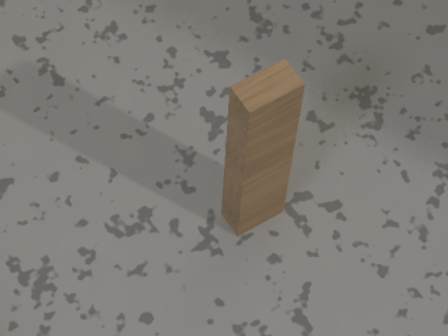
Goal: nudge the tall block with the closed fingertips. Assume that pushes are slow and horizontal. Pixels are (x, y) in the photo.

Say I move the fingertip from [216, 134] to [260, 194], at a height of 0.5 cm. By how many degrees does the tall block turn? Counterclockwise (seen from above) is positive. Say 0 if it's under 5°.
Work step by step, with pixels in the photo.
In the photo, it goes mostly down.
The center of mass is at [259, 155]. Projected to the push's height, it's at [253, 206].
The push's line passes right of the center of mass.
Pushing down, right of the center of mass, turns it clockwise.
Answer: -39
